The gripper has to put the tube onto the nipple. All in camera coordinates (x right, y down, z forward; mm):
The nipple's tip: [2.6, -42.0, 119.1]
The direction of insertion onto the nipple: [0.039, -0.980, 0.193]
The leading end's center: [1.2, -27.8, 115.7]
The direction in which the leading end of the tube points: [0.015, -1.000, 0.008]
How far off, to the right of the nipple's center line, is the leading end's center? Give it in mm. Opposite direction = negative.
-0.9

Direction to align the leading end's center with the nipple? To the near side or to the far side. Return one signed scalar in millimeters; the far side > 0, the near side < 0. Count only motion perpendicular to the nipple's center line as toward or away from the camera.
0.7

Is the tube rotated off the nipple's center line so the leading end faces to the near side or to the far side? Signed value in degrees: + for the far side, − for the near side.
-10.6

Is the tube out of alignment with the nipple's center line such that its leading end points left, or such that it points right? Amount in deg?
left, 1.4°
